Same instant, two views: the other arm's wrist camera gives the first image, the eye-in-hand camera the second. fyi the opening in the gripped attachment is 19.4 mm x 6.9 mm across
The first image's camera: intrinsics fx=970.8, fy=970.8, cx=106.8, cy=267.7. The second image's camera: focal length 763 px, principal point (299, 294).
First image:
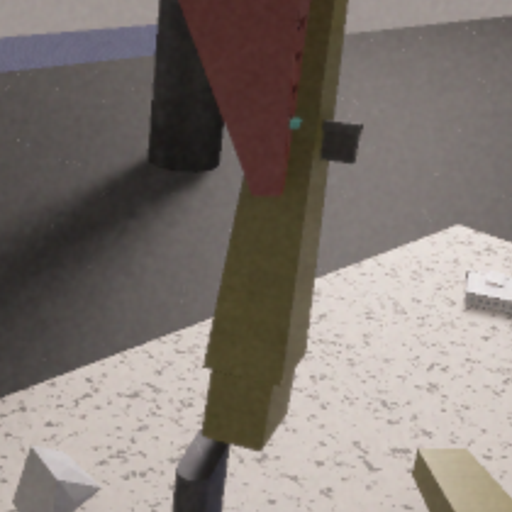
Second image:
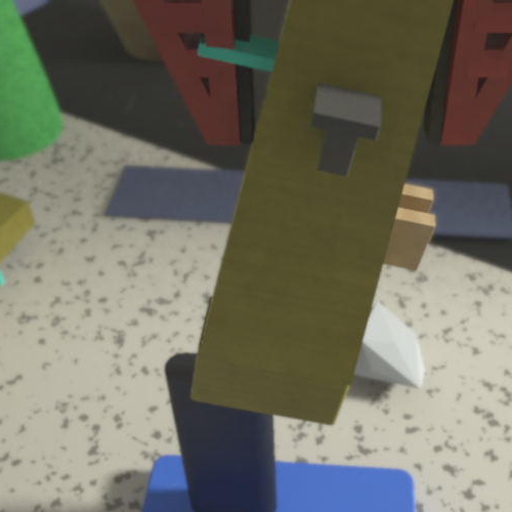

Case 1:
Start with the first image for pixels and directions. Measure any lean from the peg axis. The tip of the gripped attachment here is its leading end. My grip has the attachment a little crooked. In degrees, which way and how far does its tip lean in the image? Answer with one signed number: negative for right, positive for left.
2°
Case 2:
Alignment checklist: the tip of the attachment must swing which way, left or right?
right
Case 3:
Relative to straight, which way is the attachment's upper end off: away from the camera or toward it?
Its upper end is off away from the camera.
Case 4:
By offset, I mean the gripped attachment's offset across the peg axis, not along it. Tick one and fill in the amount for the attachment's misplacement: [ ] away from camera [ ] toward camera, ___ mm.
Away from camera, 8.0 mm
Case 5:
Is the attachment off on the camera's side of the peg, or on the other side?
the other side
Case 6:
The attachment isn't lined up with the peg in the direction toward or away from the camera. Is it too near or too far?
Too far
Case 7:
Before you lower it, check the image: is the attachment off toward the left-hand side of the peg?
No
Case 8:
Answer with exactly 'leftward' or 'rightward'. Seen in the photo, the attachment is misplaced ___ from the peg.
rightward
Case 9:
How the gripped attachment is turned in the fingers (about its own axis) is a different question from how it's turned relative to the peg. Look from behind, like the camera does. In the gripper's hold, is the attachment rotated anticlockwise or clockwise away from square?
It's rotated clockwise by 5 degrees.
